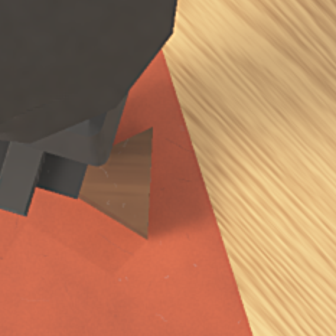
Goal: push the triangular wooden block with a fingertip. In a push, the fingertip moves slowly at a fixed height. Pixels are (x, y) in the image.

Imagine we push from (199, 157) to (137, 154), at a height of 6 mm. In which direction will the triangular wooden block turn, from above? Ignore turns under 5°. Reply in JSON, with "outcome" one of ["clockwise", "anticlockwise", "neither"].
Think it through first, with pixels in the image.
In the image, it goes mostly left.
The center of mass is at (117, 183).
The push's line passes above the center of mass.
Pushing left, above the center of mass, turns it counterclockwise.
Answer: {"outcome": "anticlockwise"}
